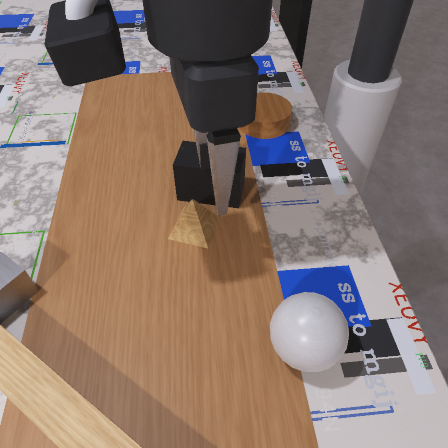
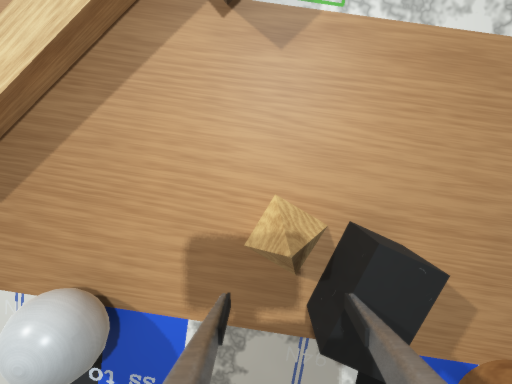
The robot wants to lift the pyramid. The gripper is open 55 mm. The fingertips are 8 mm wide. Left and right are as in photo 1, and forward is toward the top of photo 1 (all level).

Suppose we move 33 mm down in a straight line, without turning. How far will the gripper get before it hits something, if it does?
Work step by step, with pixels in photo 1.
Path of the gripper's tip: [212, 189] to [213, 215]
Height above the table: 49 mm to 16 mm
After 3 mm, a finger hits the plastic block at [208, 169].
Answer: About 3 mm
